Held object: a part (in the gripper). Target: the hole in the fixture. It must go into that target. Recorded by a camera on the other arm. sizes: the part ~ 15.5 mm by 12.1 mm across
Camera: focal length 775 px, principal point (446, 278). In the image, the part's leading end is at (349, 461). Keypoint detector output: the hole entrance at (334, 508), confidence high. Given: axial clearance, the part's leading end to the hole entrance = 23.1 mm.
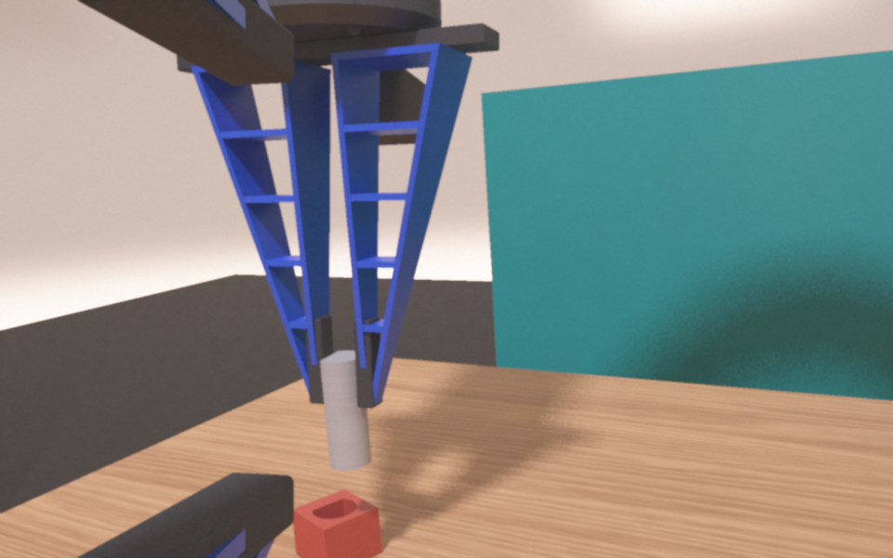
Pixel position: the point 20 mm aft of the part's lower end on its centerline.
(344, 407)
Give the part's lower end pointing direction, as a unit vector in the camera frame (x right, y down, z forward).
[0.07, 0.98, 0.16]
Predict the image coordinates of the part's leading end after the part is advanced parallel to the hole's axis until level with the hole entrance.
(355, 522)
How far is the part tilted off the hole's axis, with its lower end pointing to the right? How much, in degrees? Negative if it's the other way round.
0
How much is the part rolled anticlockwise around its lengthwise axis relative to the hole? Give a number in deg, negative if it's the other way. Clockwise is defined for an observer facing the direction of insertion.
+29
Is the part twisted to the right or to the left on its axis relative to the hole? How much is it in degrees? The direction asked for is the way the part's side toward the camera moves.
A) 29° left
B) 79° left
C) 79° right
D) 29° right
D
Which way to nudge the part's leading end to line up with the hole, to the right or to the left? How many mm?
7 mm left
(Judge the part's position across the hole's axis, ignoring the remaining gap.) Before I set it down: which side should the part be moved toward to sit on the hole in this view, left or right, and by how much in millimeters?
Left, 7 millimeters
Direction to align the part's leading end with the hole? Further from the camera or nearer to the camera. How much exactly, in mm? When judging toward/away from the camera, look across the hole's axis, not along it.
13 mm further
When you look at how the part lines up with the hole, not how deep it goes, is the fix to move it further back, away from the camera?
Yes
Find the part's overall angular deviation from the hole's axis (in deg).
0
